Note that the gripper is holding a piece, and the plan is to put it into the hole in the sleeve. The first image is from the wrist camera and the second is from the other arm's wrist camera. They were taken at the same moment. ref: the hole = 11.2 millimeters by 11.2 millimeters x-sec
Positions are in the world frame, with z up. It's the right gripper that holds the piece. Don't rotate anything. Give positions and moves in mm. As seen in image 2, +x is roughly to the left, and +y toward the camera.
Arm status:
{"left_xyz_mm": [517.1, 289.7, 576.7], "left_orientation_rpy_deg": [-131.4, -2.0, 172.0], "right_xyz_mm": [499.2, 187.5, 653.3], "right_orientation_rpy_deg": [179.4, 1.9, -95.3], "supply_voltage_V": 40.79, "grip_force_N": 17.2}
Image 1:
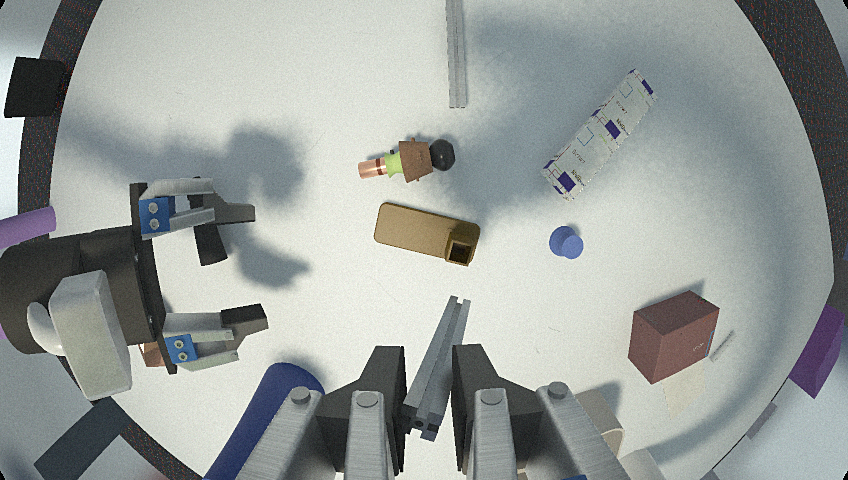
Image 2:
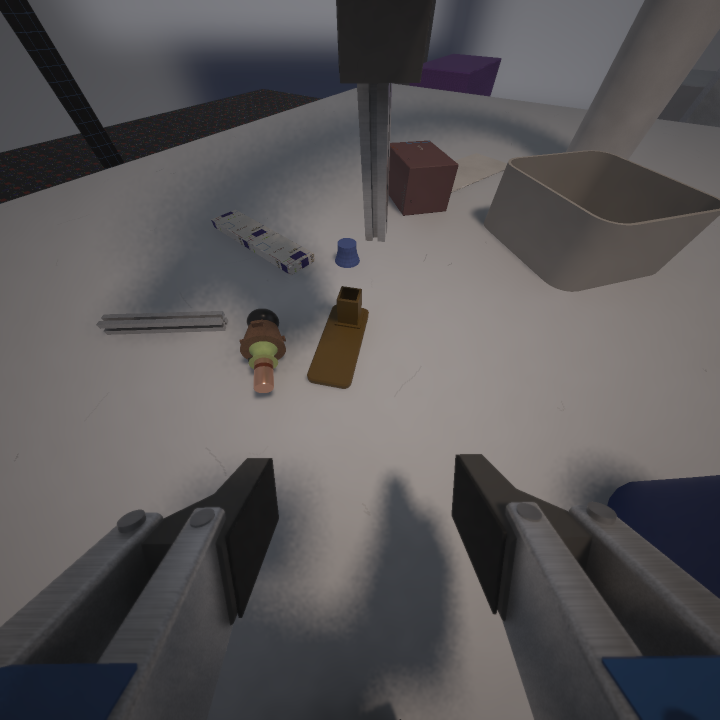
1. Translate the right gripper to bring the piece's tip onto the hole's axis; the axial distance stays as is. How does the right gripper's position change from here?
[14.1, -5.2, 0.0]
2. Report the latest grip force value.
17.2 N
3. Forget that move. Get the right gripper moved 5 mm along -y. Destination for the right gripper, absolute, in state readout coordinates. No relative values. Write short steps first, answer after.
Now at [499.2, 187.5, 653.3]
Move by [0.0, -5.0, 0.0]
x: 499.2 + 0.0 = 499.2
y: 187.5 - 5.0 = 182.5
z: 653.3 + 0.0 = 653.3
Answer: [499.2, 182.5, 653.3]
